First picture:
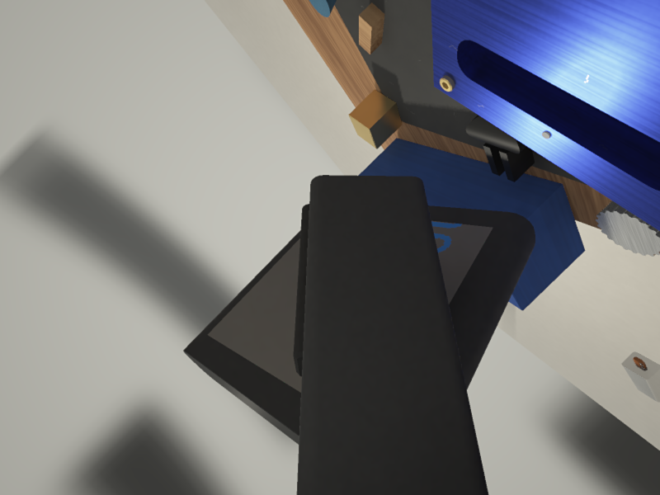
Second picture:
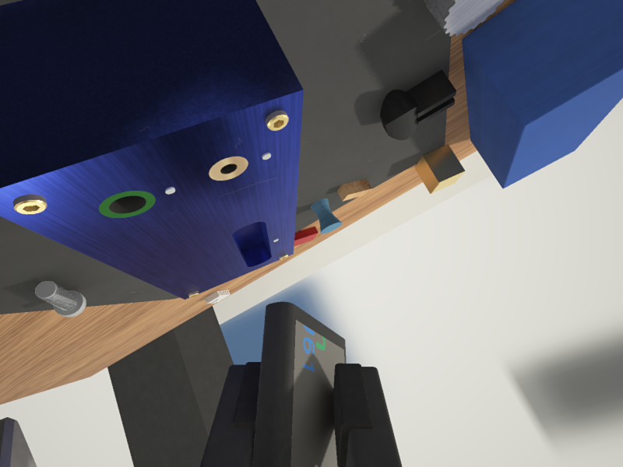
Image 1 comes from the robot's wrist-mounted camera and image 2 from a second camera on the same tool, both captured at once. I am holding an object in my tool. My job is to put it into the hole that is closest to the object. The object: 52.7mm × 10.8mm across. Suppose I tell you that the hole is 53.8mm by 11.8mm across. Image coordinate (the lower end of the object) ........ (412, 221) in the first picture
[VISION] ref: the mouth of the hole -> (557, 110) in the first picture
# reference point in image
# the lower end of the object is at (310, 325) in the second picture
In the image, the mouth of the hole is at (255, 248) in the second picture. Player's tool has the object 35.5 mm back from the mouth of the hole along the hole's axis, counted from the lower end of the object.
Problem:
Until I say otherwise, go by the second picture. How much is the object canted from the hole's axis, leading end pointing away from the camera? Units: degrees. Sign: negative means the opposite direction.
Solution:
+18
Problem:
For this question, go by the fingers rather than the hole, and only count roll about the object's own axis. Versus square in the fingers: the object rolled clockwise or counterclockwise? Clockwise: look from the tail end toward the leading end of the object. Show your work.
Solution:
Across its leading end, its midline runs from (298, 327) to (322, 323)
Square in the fingers, that would run from (296, 325) to (324, 325)
So it's rolled about 28° counterclockwise
So: counterclockwise
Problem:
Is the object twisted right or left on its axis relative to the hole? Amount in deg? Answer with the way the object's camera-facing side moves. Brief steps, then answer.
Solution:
Across its leading end, its midline runs from (298, 327) to (322, 323)
Matched to the hole, that would run from (296, 325) to (324, 325)
So it's rolled about 27° left
So: 27° left
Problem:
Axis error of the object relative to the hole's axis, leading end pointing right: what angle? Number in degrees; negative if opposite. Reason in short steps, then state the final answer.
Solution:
Leading end at (310, 325)
30 mm back along its center line: (309, 411)
If it were straight, that would be at (343, 402)
The difference has a component of 35.0 px left
At about 2.85 px/mm, that's 35.0 / 2.85 = 12.3 mm
Its tail end leans asin(12.3 / 30) = 24° that way, so its leading end points right
So: +24
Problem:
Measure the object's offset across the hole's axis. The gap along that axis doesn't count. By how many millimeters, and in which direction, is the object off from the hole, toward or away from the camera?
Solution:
7.7 mm away from the camera
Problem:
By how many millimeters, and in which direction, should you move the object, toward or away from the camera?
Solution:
7.7 mm toward the camera
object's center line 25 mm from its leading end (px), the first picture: (354, 298)
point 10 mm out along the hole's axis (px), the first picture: (523, 144)
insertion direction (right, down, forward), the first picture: [0.72, -0.70, -0.01]
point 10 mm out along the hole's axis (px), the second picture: (264, 271)
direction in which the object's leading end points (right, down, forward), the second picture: [0.01, -0.84, 0.55]
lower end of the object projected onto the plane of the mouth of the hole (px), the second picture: (275, 245)
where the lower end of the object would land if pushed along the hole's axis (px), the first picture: (520, 116)
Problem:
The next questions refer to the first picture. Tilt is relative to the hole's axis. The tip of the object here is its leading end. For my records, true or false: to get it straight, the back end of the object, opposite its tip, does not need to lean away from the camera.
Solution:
False
